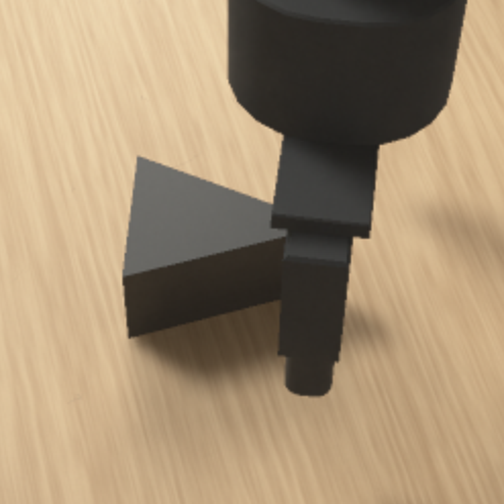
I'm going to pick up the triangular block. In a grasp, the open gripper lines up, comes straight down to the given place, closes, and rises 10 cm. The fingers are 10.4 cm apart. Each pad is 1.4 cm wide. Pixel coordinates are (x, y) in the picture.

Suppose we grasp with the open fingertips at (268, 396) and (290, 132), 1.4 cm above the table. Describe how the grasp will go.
It's held firmly, and lifts cleanly.
